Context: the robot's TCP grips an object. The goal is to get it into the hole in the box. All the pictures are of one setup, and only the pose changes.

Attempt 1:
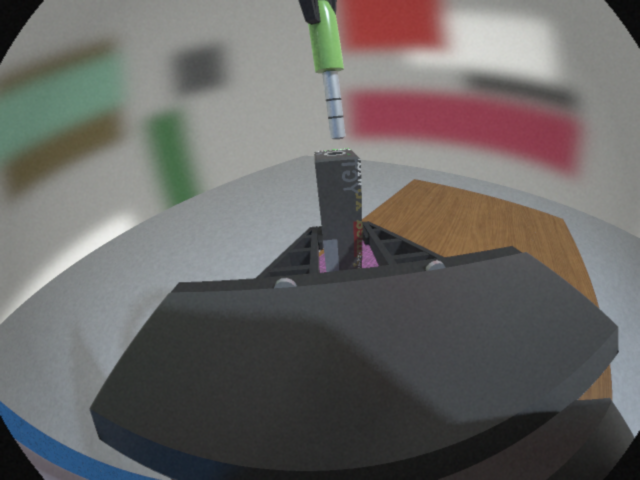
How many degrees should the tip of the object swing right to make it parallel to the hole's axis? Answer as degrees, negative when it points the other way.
-2
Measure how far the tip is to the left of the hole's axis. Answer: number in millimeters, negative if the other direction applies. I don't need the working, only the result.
-1.8
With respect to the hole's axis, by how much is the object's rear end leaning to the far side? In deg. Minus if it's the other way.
1
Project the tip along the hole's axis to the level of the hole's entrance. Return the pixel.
(339, 150)

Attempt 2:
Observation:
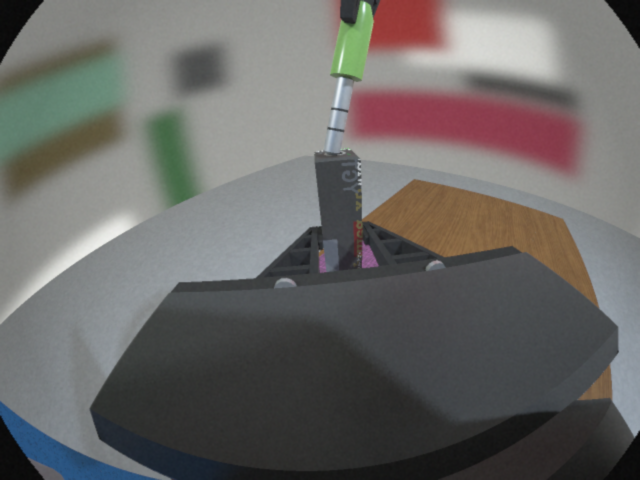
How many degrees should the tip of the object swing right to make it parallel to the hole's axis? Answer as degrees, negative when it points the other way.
15
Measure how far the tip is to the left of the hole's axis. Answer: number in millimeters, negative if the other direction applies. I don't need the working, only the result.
1.4
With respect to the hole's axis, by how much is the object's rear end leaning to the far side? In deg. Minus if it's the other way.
3
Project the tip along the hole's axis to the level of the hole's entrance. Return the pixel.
(331, 156)

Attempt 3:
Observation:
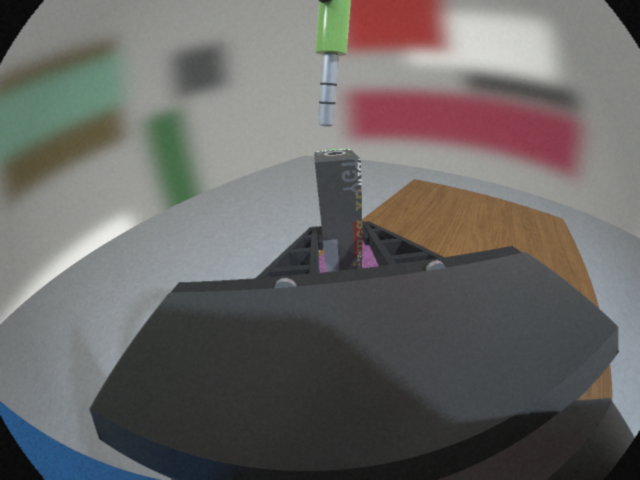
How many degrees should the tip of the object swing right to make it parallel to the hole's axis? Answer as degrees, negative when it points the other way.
9
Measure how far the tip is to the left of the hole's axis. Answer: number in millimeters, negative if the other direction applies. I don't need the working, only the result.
2.7
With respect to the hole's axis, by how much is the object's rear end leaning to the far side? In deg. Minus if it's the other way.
-4
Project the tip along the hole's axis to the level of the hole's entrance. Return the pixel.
(328, 153)

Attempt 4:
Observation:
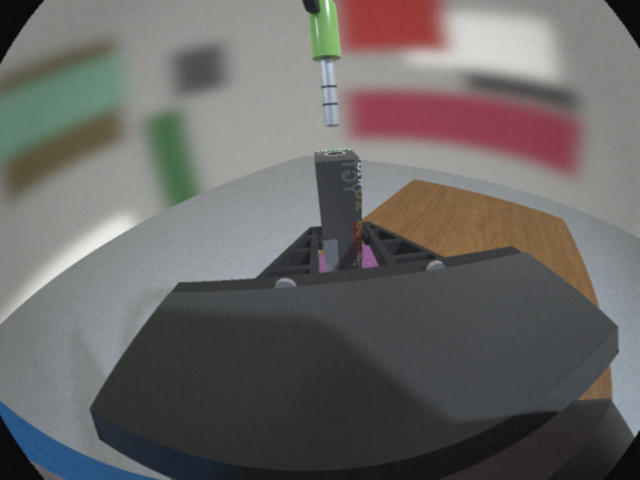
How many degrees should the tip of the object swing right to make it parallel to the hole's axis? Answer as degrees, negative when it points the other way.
1
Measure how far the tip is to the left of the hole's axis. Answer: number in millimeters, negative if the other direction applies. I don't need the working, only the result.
0.3
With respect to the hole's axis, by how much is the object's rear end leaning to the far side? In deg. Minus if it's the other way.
2
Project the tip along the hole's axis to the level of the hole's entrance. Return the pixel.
(334, 151)

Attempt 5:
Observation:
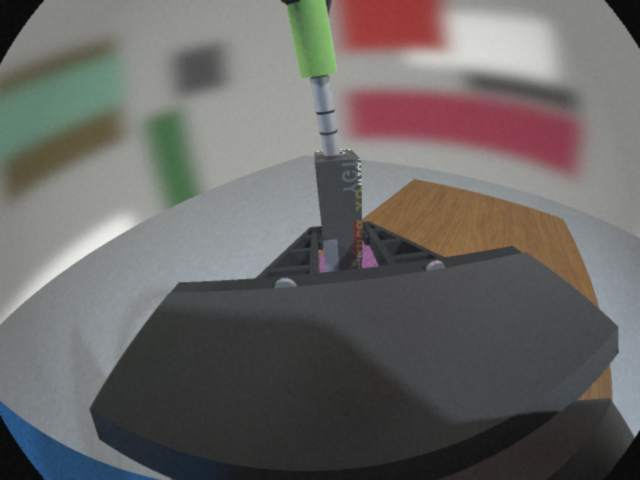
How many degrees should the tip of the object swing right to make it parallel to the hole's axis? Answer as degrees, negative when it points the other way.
-3
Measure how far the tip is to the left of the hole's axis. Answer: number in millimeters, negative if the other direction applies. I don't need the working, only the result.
1.1
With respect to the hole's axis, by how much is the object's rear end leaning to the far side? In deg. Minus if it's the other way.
-14
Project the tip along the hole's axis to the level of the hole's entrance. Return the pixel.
(332, 157)

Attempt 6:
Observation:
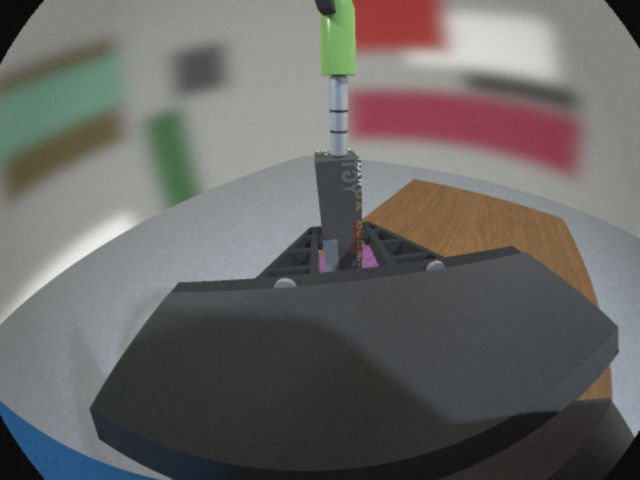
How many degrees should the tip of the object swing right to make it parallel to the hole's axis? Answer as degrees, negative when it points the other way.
4
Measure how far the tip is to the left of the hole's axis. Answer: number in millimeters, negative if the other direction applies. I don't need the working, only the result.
-1.4
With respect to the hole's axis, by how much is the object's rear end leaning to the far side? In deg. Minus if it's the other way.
-5
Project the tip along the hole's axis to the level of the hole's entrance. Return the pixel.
(338, 156)
